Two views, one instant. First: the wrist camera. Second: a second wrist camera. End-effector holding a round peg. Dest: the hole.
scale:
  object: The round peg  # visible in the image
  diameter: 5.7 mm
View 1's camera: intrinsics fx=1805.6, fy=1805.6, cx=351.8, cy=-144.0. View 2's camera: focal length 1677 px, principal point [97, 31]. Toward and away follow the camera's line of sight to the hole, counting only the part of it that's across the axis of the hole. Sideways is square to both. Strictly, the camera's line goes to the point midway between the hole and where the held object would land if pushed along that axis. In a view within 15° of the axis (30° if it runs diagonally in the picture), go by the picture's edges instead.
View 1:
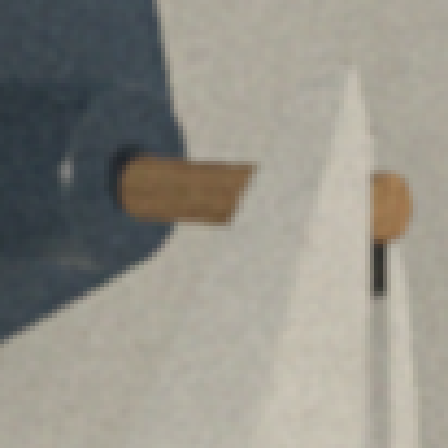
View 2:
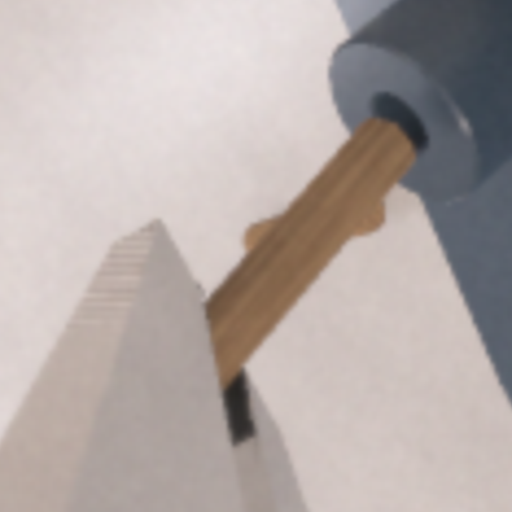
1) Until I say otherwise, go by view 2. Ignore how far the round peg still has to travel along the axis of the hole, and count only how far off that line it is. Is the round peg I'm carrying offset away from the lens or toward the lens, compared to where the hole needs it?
It's offset toward the lens.

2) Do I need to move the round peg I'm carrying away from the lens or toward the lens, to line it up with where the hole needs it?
I need to move it away from the lens.

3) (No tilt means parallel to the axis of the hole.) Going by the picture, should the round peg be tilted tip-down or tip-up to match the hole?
tip-down

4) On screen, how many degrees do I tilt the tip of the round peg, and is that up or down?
7.7°, down

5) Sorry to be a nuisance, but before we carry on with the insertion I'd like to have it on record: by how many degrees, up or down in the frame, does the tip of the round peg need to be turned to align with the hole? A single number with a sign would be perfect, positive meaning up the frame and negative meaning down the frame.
-7.7°

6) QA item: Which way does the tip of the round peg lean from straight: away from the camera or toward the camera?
The tip leans 5.4° away from the camera.

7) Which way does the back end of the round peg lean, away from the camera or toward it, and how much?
Toward the camera, 5.4 degrees.
